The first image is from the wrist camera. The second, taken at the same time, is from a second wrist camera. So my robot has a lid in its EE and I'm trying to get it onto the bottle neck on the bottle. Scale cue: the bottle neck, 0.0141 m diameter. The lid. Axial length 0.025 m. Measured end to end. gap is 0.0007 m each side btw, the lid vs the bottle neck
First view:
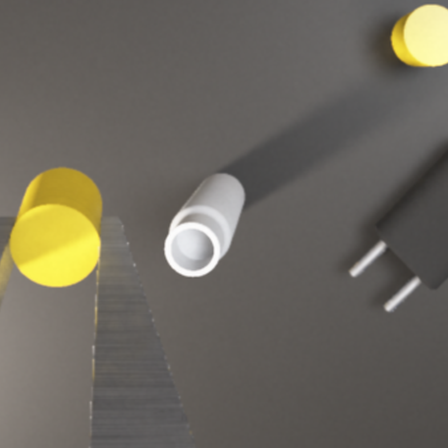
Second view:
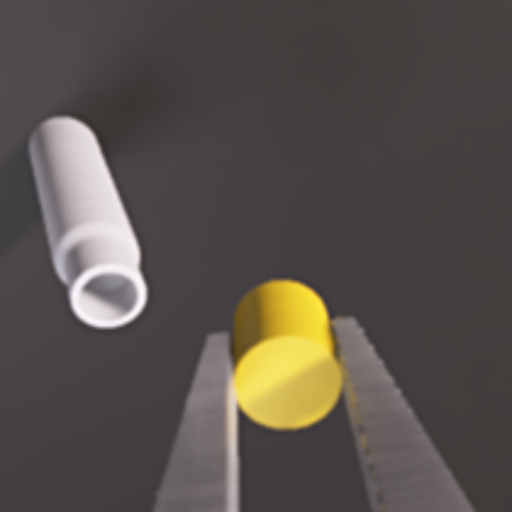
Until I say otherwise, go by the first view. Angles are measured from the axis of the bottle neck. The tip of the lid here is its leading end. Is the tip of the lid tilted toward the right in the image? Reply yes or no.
no
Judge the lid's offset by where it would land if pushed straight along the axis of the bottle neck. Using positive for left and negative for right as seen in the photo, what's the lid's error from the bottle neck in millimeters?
+31.6 mm
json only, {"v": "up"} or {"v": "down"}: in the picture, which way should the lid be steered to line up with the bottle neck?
{"v": "down"}
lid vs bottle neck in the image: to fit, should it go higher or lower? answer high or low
low
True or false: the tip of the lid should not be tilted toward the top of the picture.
True
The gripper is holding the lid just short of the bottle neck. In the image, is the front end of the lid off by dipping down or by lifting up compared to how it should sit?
up
